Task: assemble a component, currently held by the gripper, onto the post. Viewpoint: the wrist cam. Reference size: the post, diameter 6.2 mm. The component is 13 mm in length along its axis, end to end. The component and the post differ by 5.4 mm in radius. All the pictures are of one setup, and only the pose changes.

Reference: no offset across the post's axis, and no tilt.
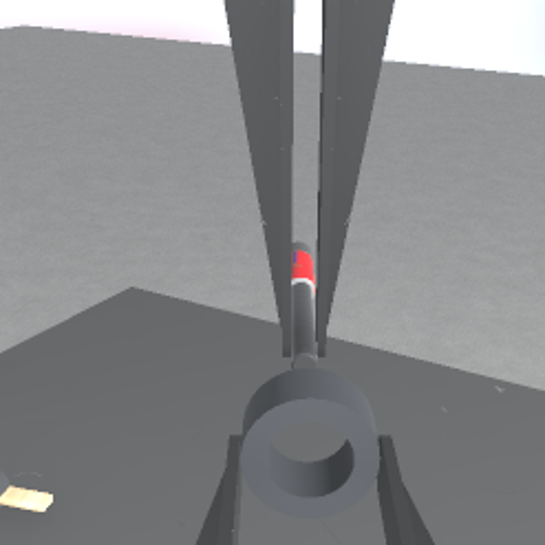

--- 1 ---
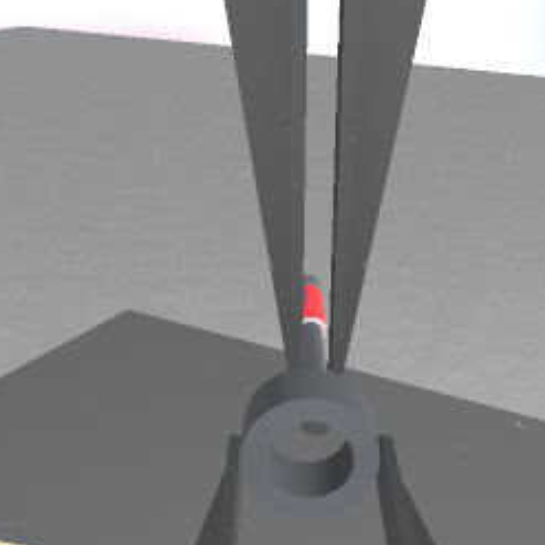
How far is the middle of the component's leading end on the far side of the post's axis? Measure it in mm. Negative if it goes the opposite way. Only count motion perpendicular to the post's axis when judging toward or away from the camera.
-1.1
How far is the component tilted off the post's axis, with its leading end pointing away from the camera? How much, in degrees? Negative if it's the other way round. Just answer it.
0
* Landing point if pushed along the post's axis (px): (307, 420)

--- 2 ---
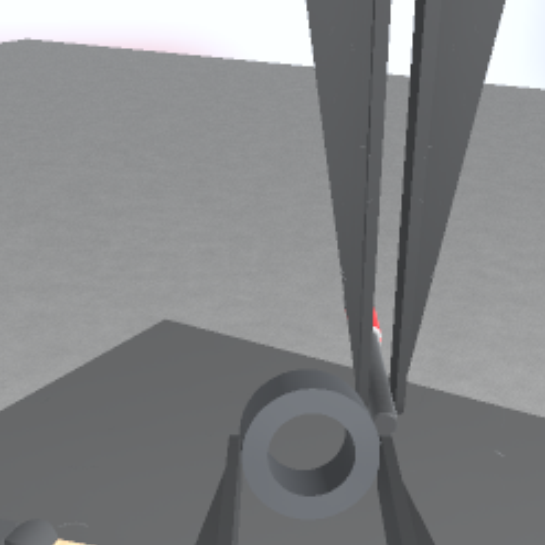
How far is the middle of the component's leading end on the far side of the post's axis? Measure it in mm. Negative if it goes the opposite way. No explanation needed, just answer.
-8.3
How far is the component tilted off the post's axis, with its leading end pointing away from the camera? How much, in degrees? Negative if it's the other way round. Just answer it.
8
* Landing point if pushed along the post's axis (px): (303, 402)

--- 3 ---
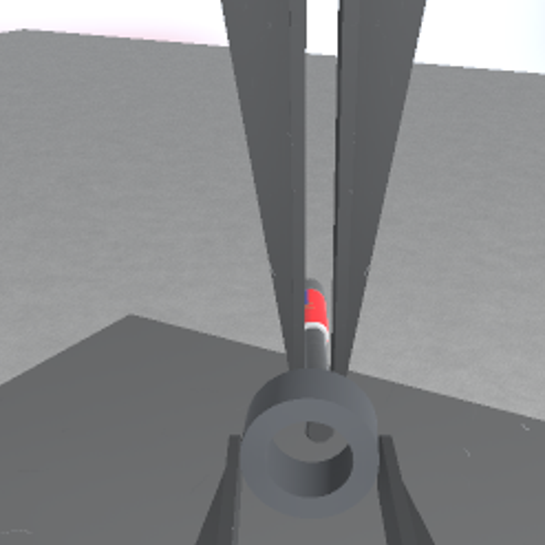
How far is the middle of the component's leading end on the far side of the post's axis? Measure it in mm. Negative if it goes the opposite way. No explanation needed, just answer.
-1.8
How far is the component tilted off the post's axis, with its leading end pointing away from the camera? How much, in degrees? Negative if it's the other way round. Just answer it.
0
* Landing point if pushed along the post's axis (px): (311, 424)

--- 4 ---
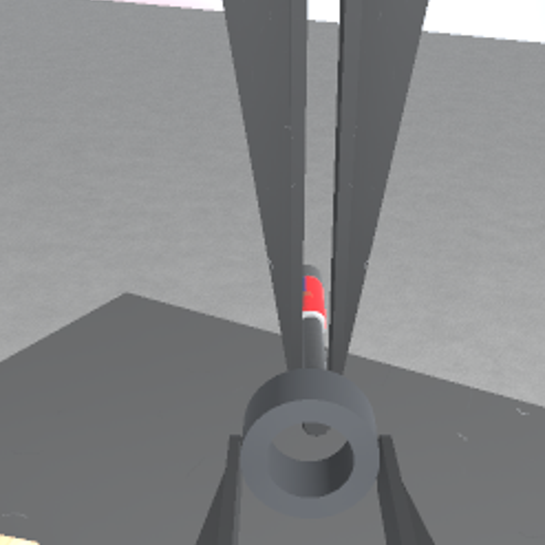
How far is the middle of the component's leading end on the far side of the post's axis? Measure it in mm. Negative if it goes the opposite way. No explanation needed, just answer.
-0.3
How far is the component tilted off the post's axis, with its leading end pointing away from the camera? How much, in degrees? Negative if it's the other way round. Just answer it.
1
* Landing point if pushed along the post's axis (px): (308, 424)

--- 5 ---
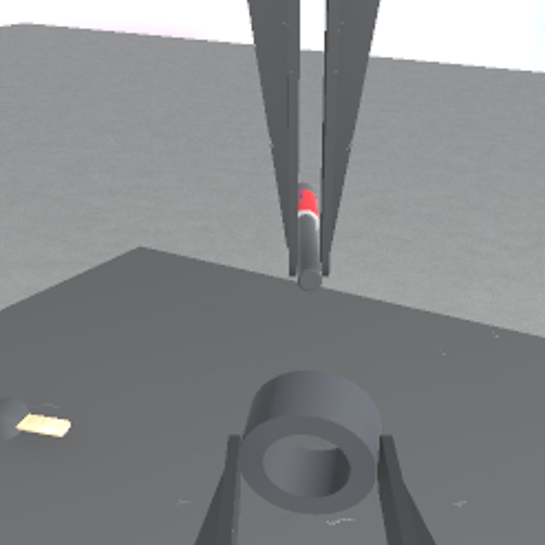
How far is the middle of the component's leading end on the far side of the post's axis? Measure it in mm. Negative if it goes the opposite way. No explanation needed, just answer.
10.6
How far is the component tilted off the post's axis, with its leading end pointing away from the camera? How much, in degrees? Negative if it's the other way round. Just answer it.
-13
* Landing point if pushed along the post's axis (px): (307, 320)

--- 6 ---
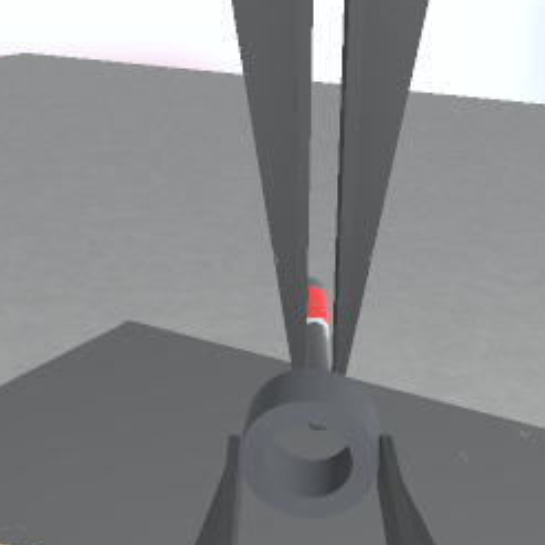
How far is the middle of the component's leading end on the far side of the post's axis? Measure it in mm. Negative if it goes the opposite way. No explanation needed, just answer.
0.0
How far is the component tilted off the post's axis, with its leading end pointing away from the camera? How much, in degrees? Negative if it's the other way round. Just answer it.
-4
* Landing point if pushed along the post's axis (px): (311, 420)

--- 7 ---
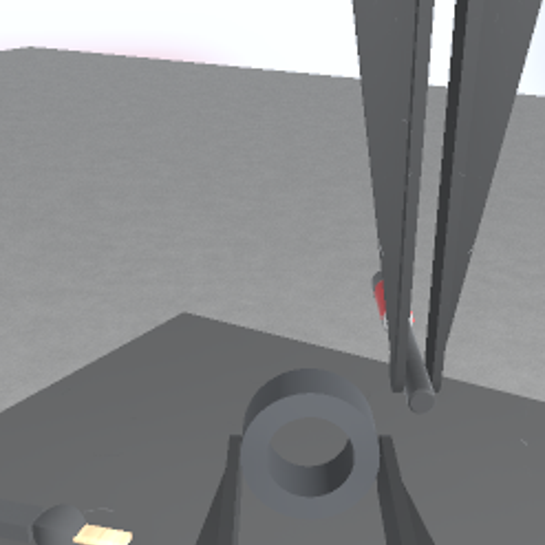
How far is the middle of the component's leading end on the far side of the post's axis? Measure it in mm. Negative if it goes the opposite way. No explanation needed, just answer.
-6.3
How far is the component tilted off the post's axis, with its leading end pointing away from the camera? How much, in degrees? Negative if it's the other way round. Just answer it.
4
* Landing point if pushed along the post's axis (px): (306, 397)
